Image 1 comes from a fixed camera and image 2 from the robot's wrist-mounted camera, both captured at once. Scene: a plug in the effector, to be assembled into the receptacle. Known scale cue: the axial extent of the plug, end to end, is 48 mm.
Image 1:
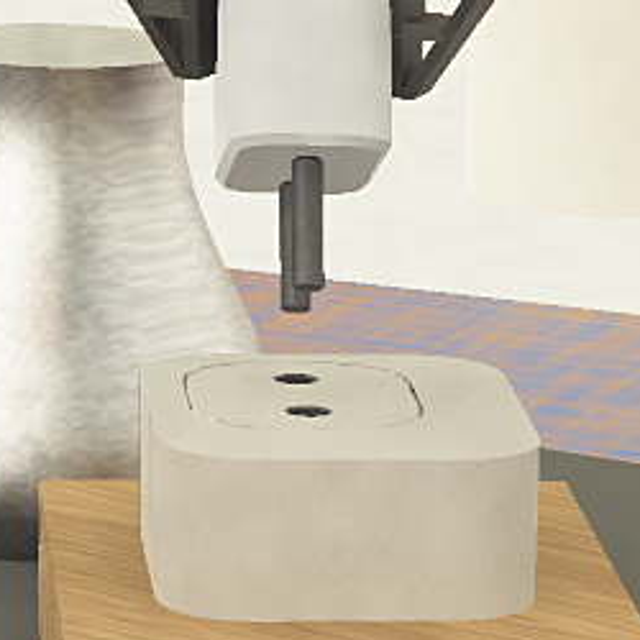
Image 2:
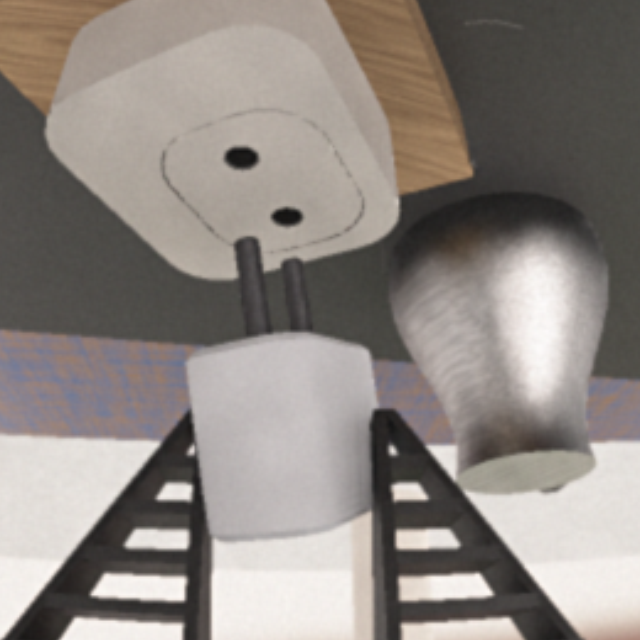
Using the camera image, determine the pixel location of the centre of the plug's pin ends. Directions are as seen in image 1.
[301, 301]
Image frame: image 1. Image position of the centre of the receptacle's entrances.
[302, 394]
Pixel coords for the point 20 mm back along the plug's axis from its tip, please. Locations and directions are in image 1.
[301, 157]
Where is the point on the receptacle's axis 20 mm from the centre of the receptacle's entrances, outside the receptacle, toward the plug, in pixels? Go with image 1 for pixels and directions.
[304, 252]
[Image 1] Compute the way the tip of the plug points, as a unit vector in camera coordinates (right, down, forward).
[0.01, 1.00, -0.06]
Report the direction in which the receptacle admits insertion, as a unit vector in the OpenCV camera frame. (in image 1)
[-0.05, 0.95, 0.30]
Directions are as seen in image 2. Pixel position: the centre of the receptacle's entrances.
[265, 189]
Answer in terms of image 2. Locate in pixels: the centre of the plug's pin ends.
[270, 250]
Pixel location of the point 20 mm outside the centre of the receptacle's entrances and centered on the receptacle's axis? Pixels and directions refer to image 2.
[263, 278]
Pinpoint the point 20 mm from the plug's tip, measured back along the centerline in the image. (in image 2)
[285, 360]
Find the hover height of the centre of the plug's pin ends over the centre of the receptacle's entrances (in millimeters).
13 mm
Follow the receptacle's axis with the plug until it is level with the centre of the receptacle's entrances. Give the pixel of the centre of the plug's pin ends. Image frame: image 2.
[271, 196]
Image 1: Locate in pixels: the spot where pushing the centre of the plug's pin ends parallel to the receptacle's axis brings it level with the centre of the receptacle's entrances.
[300, 390]
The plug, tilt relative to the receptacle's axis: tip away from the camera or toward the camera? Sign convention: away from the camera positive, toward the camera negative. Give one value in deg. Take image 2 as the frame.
-19.2
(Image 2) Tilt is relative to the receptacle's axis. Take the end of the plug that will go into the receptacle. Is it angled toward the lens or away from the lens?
Toward the lens
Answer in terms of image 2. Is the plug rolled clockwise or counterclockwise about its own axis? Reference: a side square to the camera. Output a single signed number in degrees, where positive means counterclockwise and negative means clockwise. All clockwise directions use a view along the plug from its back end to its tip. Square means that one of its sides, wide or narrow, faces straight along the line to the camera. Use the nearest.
23.1
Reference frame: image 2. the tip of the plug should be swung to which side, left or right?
right
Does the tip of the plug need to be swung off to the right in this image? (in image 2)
Yes.
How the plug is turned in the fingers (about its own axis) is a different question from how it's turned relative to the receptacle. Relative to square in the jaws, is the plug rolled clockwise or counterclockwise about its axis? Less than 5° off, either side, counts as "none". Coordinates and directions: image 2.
counterclockwise
